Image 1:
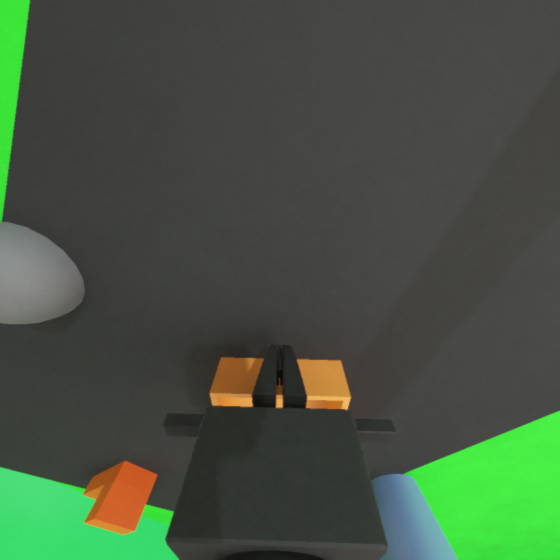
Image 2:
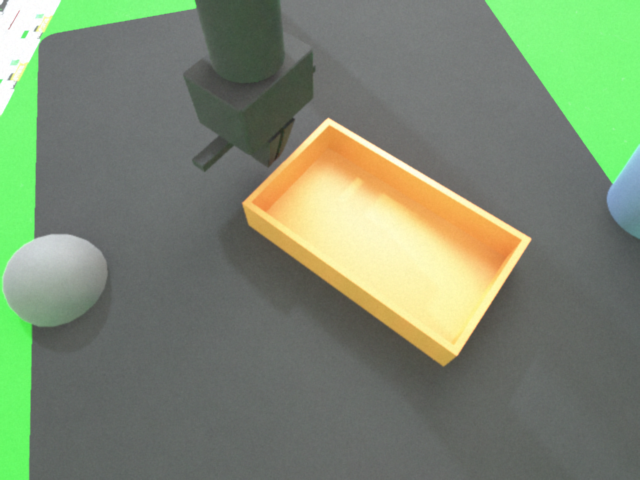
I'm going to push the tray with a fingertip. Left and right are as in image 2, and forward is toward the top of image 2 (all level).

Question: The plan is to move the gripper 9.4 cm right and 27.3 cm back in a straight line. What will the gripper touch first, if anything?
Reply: The tray
